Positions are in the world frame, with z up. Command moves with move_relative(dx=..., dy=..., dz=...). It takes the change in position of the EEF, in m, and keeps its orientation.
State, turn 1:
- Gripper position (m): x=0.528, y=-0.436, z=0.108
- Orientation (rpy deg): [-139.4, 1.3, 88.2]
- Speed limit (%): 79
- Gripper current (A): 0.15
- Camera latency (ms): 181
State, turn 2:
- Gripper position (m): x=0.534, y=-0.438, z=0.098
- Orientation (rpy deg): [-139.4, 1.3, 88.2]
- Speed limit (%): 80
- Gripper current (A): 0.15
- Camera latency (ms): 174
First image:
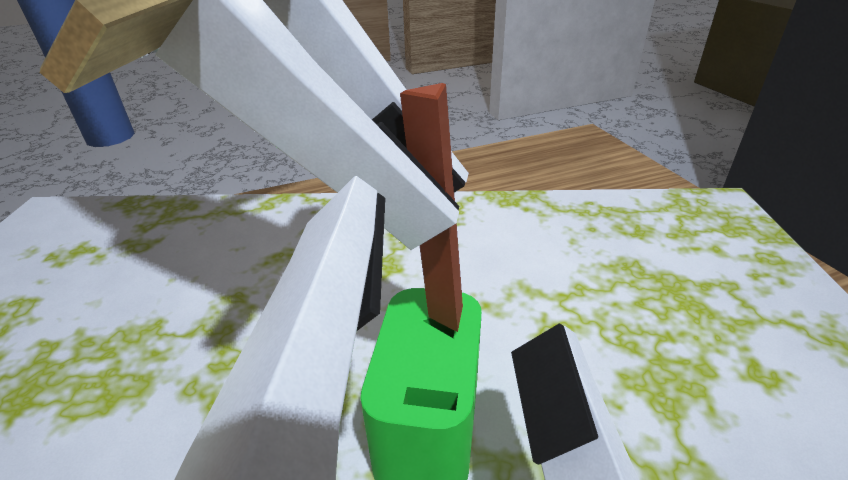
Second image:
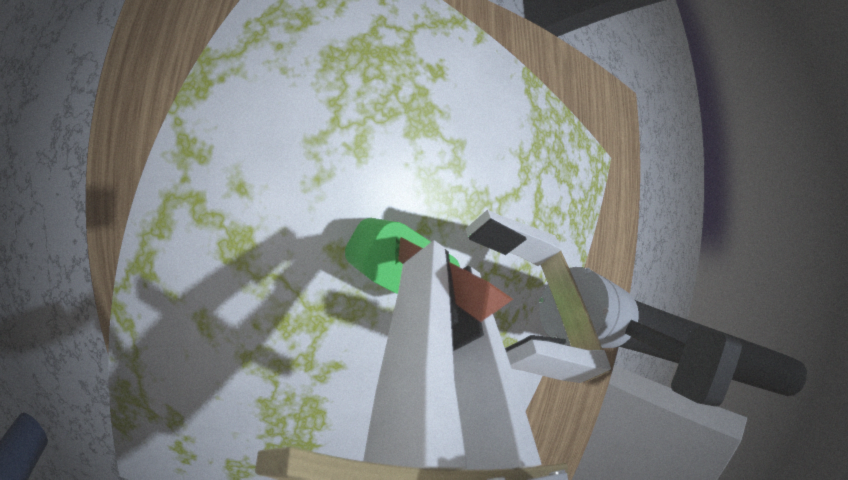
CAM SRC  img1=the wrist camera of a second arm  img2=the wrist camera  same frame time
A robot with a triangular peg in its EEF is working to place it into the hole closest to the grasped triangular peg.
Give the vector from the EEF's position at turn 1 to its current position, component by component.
x=0.006, y=-0.002, z=-0.010
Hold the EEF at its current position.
move_relative(dx=0.000, dy=0.000, dz=0.000)
